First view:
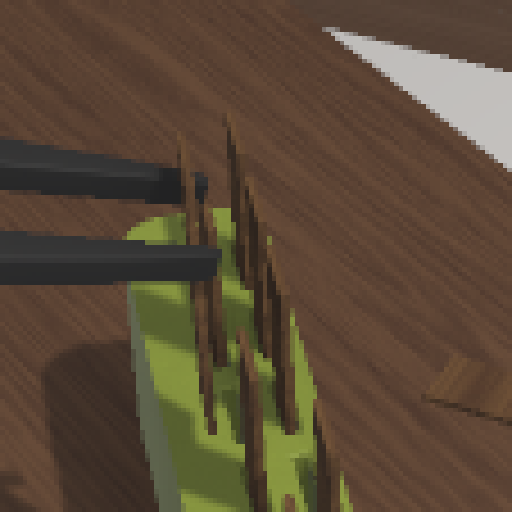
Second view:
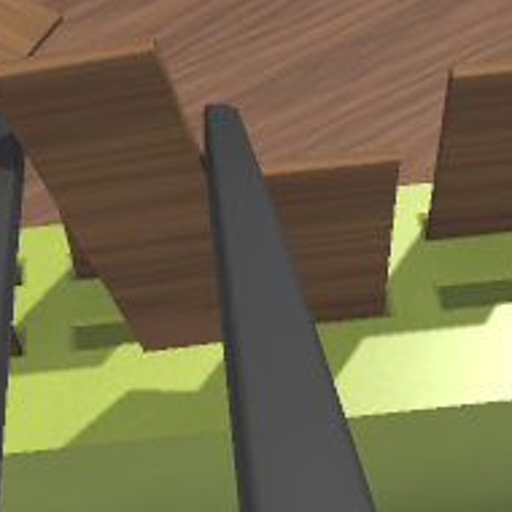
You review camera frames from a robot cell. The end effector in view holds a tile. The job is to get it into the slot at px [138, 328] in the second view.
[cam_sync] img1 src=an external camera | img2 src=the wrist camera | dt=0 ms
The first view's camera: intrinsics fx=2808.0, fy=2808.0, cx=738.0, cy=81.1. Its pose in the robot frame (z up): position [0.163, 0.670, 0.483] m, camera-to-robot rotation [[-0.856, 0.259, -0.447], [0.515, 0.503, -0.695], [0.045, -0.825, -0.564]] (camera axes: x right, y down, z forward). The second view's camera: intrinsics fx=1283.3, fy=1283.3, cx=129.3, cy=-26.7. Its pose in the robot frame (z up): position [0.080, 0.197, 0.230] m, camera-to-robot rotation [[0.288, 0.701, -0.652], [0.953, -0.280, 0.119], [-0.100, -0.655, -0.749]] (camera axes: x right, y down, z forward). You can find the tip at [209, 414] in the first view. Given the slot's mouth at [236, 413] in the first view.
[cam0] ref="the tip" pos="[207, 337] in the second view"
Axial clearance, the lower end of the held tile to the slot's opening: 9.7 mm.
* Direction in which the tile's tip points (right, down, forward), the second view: [0.26, 0.63, 0.73]
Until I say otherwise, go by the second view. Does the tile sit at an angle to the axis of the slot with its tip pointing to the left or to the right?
Right
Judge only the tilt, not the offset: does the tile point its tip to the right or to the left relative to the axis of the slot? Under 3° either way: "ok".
Right
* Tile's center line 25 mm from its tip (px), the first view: [199, 316]
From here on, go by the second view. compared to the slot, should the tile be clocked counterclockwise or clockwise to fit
counterclockwise
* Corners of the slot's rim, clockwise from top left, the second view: [73, 324], [203, 310], [205, 332], [74, 347]
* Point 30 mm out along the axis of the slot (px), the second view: [116, 224]
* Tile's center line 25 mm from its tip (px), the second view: [163, 250]
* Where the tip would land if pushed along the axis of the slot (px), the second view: [211, 368]
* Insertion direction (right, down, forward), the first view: [-0.04, 0.82, 0.56]
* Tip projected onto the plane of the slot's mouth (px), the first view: [211, 446]
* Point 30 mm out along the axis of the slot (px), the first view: [228, 310]
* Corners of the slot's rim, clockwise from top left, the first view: [221, 387], [236, 385], [251, 439], [235, 442]
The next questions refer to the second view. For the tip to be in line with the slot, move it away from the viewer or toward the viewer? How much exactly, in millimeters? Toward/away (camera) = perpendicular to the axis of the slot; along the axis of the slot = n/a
7.8 mm away
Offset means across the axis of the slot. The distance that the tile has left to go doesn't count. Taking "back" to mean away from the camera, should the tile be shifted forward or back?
back
